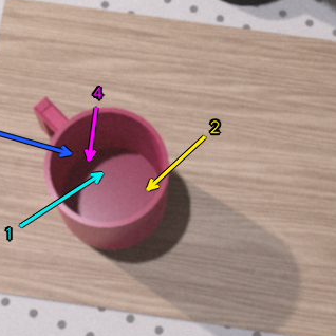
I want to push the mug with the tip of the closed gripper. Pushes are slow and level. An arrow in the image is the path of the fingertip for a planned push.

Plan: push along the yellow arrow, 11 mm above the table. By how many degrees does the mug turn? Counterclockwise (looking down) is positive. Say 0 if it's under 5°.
-16
